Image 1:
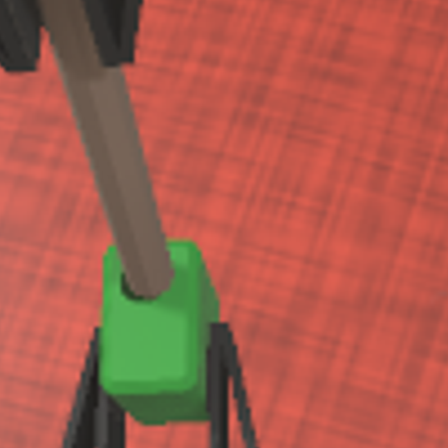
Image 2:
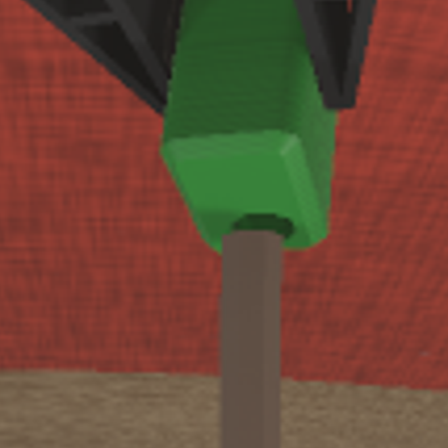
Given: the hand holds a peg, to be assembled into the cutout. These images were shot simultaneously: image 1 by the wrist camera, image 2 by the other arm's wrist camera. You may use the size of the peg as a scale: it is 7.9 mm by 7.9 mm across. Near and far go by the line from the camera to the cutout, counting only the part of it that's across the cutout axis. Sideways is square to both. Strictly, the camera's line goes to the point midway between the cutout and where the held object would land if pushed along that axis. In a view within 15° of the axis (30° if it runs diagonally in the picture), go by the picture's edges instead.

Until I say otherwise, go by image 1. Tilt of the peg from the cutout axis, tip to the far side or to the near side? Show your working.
If it were straight, the peg would be seen about 18° from end-on
It's seen about 31° from end-on
Its back end leans 31 - 18 = 13° to the far side, so its tip points to the near side
So: Near side
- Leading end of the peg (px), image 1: (150, 277)
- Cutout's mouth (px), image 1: (143, 280)
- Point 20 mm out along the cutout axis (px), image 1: (124, 248)
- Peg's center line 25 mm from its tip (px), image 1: (128, 202)
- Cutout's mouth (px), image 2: (264, 228)
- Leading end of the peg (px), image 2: (251, 238)
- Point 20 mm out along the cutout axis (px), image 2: (253, 361)
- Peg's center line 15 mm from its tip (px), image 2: (250, 345)
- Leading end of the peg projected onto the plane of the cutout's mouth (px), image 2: (252, 229)
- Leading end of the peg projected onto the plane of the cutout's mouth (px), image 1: (152, 280)
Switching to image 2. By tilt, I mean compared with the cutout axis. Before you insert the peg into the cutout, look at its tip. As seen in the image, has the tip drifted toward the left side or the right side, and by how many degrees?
The left side, 4 degrees
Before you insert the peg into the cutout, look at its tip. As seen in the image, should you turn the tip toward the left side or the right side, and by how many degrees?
The right side, 4 degrees
